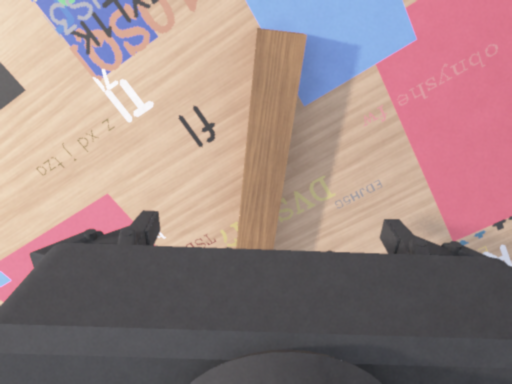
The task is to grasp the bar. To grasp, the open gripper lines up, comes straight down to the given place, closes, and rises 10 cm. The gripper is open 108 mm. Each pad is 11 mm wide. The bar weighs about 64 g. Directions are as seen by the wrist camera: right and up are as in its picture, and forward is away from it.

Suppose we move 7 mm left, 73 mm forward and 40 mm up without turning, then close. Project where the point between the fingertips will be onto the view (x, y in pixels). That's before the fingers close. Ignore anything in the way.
(256, 157)

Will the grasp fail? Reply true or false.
false
